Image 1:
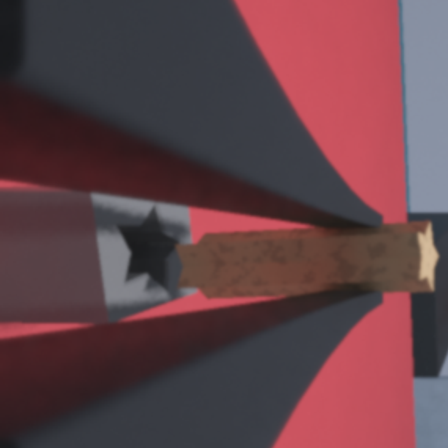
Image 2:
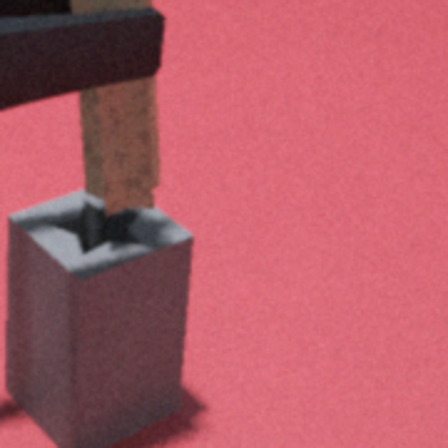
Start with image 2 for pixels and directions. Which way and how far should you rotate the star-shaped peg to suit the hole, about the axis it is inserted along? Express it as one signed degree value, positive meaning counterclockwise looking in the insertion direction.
+10°
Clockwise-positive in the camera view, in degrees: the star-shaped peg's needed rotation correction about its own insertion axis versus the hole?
-10°
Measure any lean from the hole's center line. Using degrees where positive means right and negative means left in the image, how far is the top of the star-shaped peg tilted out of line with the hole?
-6°
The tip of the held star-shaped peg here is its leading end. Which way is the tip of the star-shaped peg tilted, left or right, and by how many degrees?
Right, 6 degrees
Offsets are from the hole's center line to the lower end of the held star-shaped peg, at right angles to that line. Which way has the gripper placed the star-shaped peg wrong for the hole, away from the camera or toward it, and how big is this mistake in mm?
Toward the camera, 2 mm.
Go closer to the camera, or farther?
Farther.
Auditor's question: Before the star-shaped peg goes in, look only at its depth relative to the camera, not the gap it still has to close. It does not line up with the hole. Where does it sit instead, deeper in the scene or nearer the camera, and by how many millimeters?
Nearer the camera, 2 mm
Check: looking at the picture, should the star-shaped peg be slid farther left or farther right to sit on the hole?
Farther left
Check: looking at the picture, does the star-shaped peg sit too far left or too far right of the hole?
Too far right
